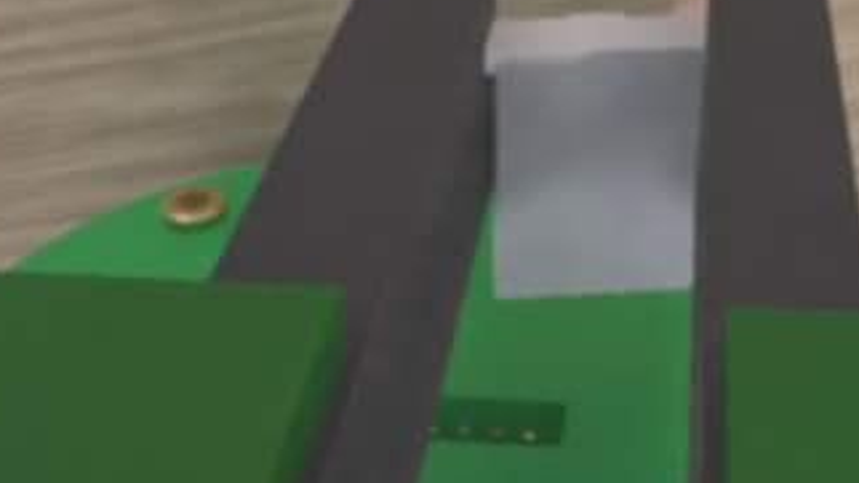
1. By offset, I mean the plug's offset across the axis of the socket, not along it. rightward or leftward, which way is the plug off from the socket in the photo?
rightward
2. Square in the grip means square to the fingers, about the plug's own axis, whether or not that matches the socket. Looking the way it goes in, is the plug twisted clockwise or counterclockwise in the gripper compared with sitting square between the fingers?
It's twisted counterclockwise in the gripper.
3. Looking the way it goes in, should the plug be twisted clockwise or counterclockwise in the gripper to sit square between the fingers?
It should be twisted clockwise in the gripper.
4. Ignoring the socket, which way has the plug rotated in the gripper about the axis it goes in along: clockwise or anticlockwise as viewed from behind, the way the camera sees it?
anticlockwise
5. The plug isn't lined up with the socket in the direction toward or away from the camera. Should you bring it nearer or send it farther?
Nearer
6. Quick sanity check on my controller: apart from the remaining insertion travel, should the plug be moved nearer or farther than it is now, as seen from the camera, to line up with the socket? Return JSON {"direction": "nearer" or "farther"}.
{"direction": "nearer"}
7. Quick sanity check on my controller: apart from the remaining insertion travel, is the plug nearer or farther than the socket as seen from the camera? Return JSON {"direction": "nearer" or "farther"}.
{"direction": "farther"}
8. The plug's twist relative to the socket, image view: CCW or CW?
CCW
